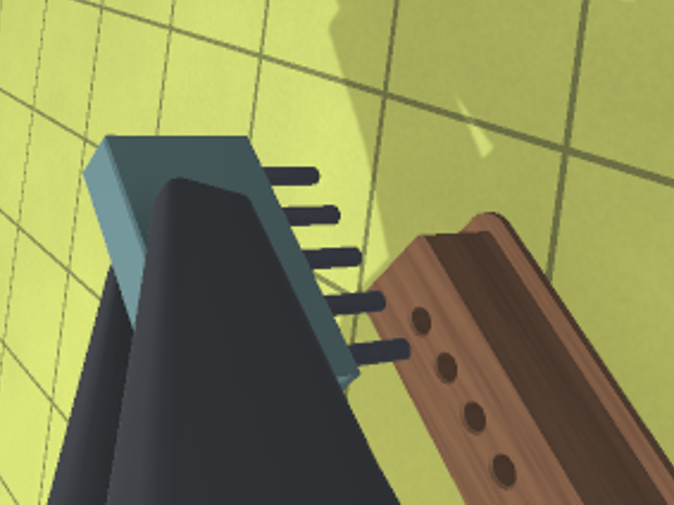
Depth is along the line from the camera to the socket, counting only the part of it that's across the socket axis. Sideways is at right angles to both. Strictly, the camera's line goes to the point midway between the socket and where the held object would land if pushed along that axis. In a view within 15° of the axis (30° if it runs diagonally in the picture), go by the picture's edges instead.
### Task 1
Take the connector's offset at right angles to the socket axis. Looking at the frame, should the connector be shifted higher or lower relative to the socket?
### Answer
Lower
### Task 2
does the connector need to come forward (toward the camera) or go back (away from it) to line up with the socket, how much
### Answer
forward, 5 mm
